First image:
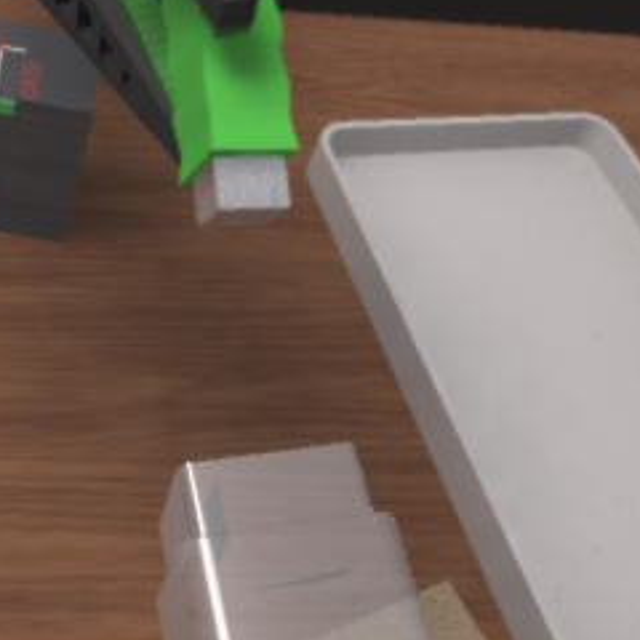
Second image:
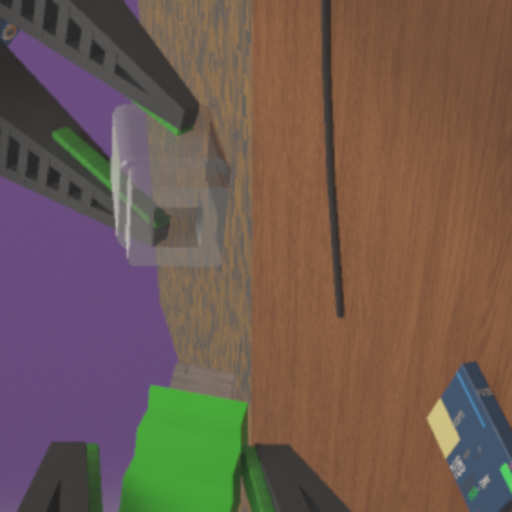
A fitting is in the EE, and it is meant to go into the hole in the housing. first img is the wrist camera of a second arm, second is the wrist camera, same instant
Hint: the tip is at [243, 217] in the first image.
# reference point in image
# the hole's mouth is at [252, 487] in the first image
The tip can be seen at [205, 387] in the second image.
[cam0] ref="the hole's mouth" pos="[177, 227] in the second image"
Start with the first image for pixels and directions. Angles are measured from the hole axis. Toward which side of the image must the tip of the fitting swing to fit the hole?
Right
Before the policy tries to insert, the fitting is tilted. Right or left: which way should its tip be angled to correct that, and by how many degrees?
Right, 7 degrees
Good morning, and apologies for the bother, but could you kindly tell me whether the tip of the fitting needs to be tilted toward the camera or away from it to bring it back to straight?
Toward
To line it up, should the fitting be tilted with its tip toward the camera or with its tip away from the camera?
Tilt it 17° with its tip toward the camera.
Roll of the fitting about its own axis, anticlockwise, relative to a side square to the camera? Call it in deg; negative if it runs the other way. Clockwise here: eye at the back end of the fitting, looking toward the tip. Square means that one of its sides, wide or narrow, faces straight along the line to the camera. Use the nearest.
+20
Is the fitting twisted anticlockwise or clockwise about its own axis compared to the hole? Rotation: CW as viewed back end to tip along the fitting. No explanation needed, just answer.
Anticlockwise
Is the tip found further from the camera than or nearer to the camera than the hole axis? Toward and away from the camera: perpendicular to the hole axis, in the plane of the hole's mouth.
Further
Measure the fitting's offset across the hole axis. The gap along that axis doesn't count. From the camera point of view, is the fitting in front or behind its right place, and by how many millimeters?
Behind, 2.2 mm
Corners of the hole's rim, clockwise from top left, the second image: [154, 207], [203, 207], [200, 247], [152, 247]
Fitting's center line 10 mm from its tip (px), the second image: [193, 446]
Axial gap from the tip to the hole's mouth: 2.95 cm
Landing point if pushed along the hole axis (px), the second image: [178, 256]
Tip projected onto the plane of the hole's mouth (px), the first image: [314, 481]
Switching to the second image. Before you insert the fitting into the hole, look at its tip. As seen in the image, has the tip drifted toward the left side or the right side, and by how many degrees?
The right side, 18 degrees
